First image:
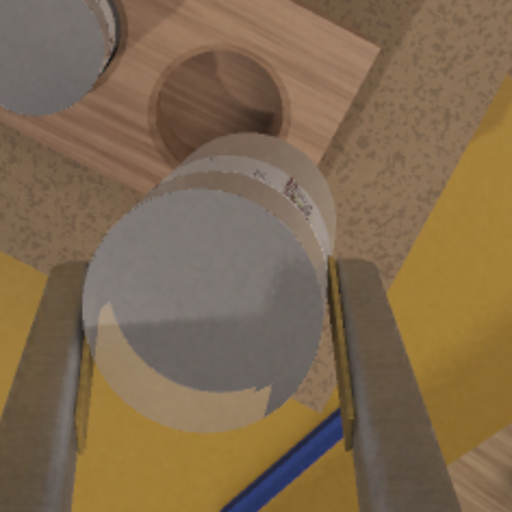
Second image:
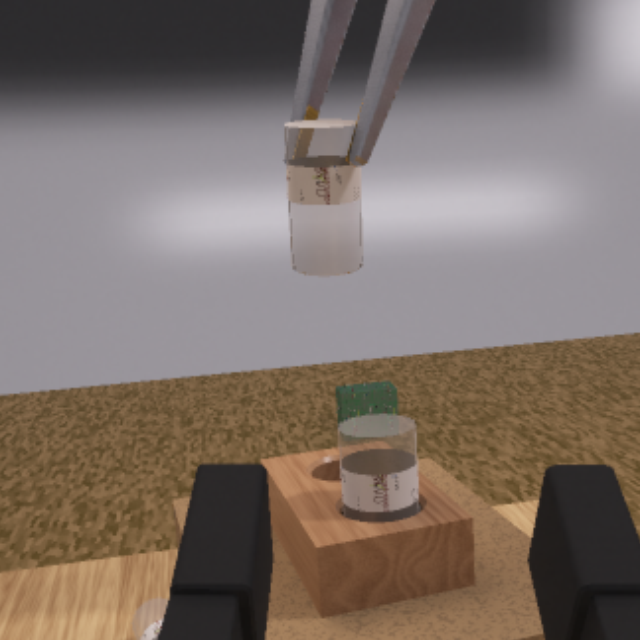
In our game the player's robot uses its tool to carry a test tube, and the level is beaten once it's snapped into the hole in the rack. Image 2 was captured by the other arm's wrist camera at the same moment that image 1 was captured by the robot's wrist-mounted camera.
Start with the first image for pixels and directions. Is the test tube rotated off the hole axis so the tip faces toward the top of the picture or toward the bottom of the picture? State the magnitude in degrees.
Down, 5 degrees

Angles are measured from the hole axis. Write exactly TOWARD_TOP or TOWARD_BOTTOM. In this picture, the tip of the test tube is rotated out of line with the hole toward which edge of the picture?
TOWARD_BOTTOM

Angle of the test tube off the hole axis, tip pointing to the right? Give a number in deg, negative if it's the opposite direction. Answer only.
8

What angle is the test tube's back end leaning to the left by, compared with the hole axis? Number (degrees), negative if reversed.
8

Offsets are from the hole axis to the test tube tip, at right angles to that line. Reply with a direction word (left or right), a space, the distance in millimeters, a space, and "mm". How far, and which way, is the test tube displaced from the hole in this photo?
right 4.3 mm

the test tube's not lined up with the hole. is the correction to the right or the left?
to the left

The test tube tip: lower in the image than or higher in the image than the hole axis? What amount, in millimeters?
Lower, 0.4 mm

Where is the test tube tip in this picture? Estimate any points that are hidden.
[249, 218]

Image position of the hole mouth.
[219, 115]

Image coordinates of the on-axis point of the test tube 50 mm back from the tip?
[206, 300]

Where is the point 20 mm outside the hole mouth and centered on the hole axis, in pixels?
[220, 133]

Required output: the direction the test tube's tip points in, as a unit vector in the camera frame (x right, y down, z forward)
[0.11, 0.03, 0.99]

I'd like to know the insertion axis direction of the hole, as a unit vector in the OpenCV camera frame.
[-0.02, -0.06, 1.00]

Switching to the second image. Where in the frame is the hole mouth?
[346, 467]

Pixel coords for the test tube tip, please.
[327, 267]

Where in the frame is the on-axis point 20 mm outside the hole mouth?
[343, 420]

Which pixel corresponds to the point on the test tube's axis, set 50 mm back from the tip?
[322, 135]

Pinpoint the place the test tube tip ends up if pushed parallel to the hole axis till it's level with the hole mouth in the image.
[340, 464]

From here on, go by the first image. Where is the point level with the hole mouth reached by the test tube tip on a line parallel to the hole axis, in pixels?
[238, 116]
